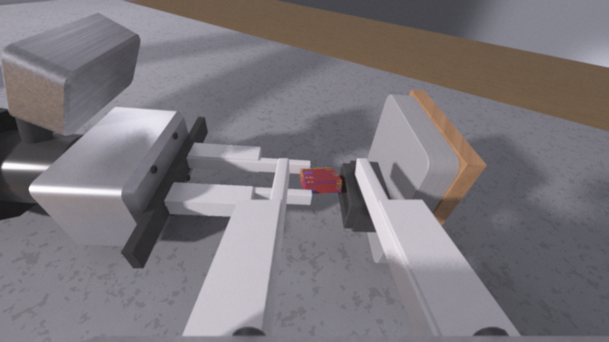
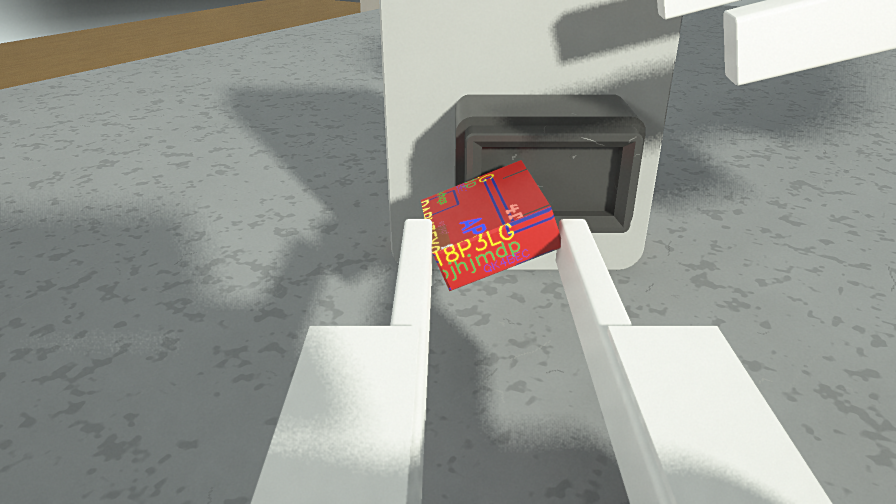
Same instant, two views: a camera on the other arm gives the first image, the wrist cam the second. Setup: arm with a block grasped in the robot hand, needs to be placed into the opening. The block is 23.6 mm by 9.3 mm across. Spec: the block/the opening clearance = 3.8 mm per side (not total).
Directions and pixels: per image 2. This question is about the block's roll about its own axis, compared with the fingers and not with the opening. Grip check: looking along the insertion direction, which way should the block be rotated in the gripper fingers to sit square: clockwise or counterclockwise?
Clockwise
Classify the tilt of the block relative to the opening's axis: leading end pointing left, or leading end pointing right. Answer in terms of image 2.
Left
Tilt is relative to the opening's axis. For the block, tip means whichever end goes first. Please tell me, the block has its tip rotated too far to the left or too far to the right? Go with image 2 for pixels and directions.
Too far to the left.
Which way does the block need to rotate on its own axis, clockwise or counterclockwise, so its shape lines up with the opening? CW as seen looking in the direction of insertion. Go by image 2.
Clockwise
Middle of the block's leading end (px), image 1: [337, 179]
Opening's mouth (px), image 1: [342, 194]
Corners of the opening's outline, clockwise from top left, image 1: [342, 169], [348, 204], [343, 221], [338, 186]
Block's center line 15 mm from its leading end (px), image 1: [316, 180]
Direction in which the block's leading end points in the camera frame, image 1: [0.99, -0.04, 0.16]
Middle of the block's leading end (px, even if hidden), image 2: [477, 197]
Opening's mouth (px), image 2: [550, 185]
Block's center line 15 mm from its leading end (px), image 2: [489, 226]
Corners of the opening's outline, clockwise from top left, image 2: [482, 150], [625, 150], [615, 219], [480, 219]
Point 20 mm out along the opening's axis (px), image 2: [565, 225]
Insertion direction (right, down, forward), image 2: [0.00, -0.48, 0.88]
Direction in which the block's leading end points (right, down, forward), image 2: [-0.13, -0.47, 0.87]
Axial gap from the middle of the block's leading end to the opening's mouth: 1.7 mm
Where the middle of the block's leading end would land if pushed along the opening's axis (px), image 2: [476, 194]
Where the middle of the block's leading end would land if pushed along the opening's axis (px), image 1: [339, 179]
